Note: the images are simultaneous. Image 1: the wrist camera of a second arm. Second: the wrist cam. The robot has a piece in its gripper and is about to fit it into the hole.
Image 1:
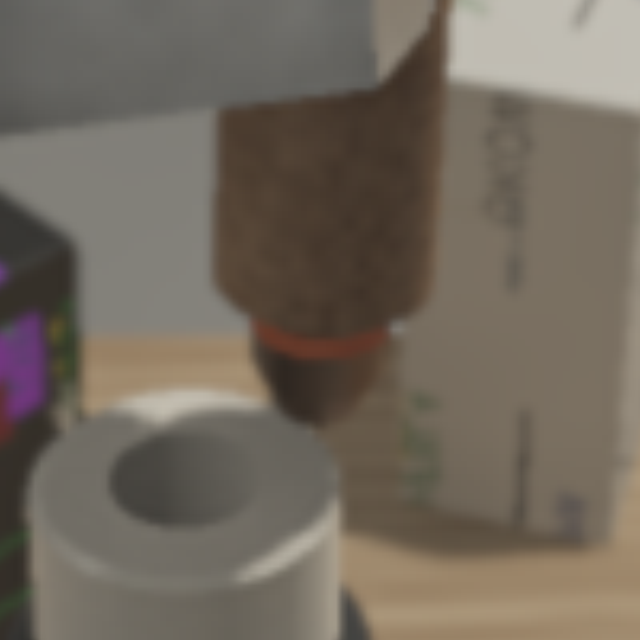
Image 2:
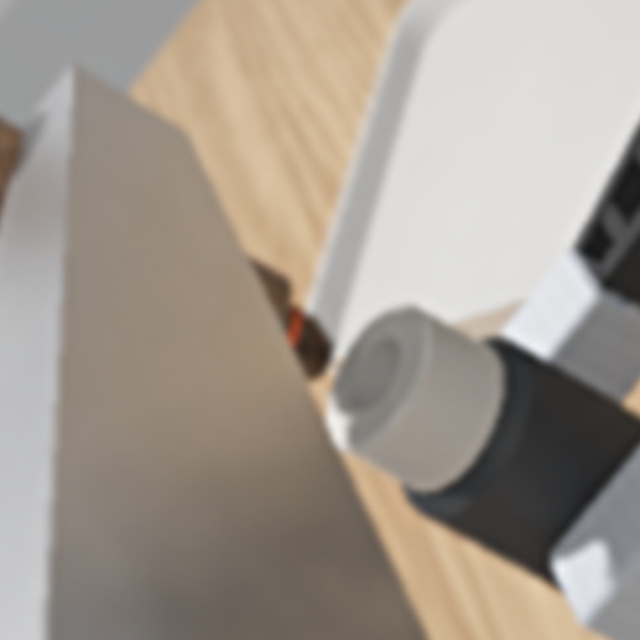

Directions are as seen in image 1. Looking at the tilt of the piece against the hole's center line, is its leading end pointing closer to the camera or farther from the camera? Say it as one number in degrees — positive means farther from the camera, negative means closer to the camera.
-1
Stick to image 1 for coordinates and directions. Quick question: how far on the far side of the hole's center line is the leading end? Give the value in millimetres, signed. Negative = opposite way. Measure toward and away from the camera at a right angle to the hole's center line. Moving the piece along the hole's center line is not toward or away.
3.4
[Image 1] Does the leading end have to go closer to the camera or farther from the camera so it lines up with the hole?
Closer
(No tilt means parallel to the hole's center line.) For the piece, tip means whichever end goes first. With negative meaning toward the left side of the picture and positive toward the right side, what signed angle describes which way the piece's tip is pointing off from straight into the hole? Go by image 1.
-2°
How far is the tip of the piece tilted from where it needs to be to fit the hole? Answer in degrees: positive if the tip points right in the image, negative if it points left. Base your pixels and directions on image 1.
-2°
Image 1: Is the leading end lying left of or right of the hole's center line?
Right
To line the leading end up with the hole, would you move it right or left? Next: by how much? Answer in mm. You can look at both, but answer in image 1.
Left, 5.4 mm
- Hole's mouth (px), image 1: [185, 478]
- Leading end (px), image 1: [316, 403]
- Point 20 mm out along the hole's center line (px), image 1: [175, 37]
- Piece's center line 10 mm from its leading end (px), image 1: [327, 193]
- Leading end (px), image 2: [323, 361]
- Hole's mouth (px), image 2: [374, 374]
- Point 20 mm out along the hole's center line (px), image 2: [163, 253]
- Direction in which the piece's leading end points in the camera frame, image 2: [0.84, 0.50, 0.20]
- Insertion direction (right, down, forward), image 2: [0.83, 0.51, 0.24]
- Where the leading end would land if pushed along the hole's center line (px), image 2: [334, 368]
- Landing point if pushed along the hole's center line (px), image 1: [316, 425]
